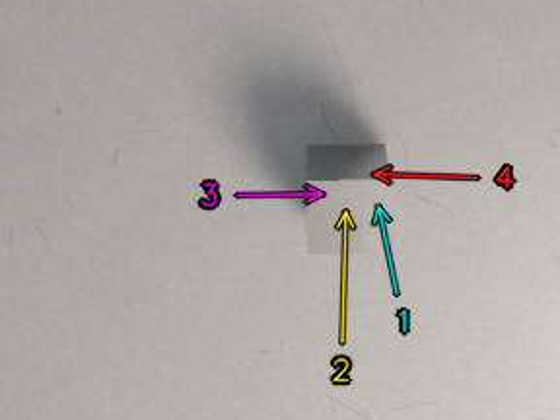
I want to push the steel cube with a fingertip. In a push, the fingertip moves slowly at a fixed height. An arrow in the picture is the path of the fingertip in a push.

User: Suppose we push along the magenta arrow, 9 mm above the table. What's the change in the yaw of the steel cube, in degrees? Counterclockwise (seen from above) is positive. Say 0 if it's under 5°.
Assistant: 0
